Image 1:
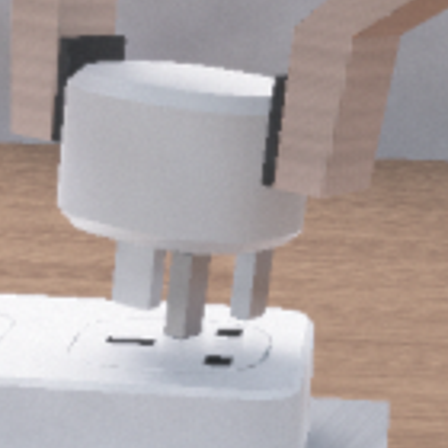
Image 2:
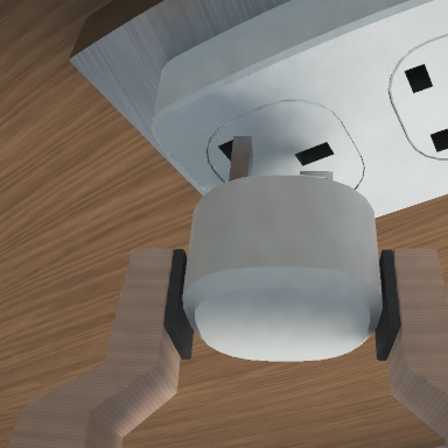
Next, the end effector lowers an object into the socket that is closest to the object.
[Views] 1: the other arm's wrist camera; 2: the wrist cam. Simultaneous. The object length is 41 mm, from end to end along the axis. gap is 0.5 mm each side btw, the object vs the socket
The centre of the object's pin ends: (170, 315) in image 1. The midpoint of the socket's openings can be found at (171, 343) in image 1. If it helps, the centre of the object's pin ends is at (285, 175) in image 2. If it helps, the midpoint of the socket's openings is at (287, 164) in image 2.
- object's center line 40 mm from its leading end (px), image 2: (282, 323)
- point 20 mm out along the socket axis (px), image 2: (292, 226)
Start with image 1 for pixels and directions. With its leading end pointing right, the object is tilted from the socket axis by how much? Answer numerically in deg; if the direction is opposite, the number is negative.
-4.4
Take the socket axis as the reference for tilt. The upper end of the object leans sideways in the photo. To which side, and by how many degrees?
Right, 4.4°
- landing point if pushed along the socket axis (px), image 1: (169, 346)
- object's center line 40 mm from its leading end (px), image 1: (194, 86)
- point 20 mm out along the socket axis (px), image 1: (174, 232)
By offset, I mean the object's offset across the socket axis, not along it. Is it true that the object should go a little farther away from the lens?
Yes
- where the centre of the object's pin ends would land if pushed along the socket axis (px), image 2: (284, 159)
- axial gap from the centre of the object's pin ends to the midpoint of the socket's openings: 5.6 mm
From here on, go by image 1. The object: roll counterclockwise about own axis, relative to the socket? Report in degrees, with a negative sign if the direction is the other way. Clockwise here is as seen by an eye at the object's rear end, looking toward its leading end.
-25.8
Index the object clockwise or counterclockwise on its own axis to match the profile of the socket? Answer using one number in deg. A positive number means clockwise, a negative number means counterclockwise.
-25.8
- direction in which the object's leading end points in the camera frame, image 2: [0.00, -0.85, 0.52]
